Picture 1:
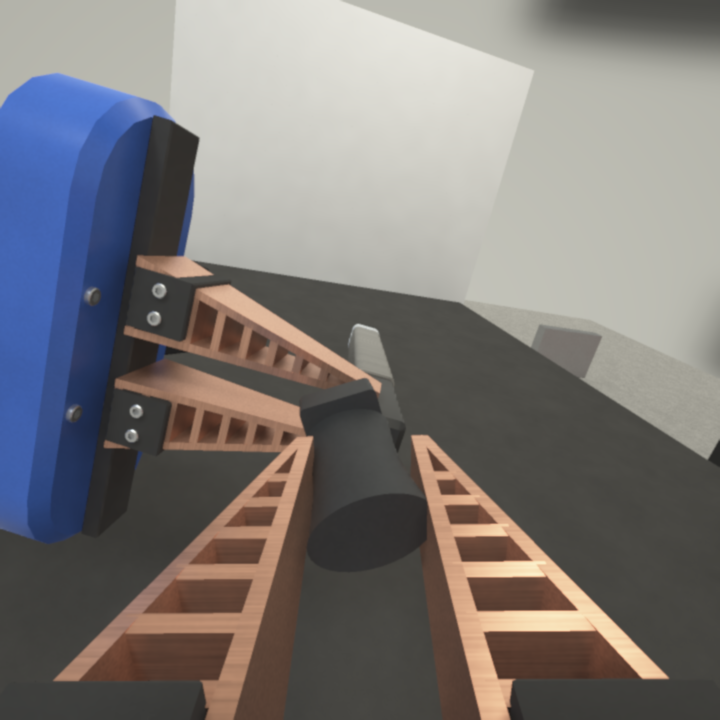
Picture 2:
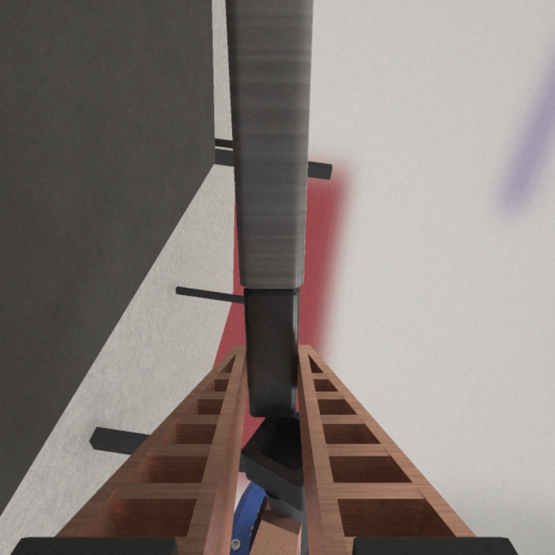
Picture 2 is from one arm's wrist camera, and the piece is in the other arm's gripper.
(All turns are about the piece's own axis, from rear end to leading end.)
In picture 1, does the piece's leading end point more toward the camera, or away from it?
Away

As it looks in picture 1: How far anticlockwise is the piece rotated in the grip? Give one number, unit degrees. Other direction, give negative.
14
